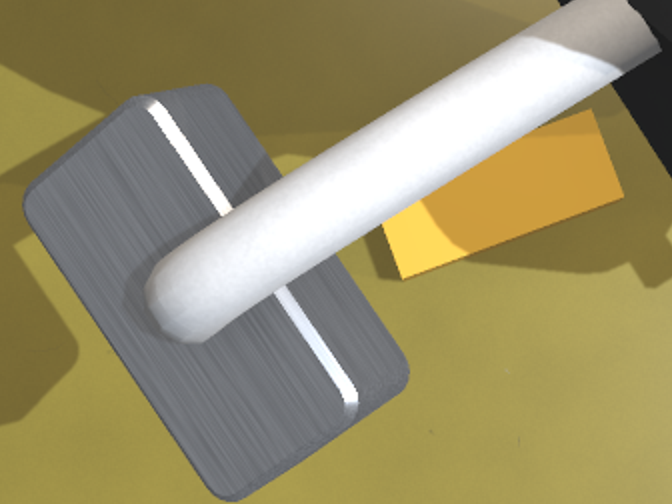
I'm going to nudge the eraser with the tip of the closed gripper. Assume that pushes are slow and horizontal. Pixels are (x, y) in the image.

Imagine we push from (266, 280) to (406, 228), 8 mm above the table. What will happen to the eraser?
It slides along with almost no turn.

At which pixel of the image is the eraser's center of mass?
(496, 196)

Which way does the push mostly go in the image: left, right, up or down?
right
